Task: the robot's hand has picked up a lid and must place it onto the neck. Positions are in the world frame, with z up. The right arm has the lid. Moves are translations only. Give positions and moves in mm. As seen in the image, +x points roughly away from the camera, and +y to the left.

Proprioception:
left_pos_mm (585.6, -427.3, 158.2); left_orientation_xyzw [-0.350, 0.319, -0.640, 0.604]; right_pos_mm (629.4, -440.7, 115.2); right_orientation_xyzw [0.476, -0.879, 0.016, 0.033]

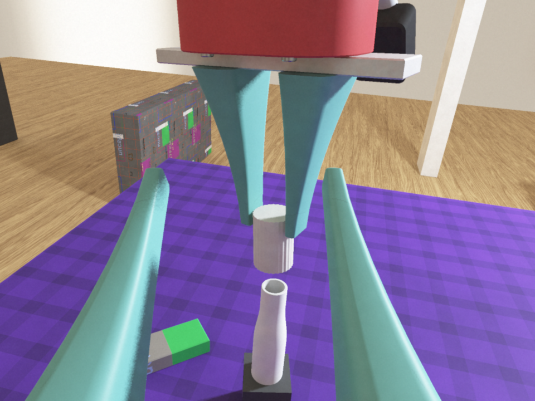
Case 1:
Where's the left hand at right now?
(585.6, -427.3, 158.2)
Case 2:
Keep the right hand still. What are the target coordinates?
(629.4, -440.7, 115.2)
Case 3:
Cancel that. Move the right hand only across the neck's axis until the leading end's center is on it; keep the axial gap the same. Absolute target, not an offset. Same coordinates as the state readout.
(625.0, -441.9, 115.2)
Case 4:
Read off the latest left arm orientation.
[-0.350, 0.319, -0.640, 0.604]
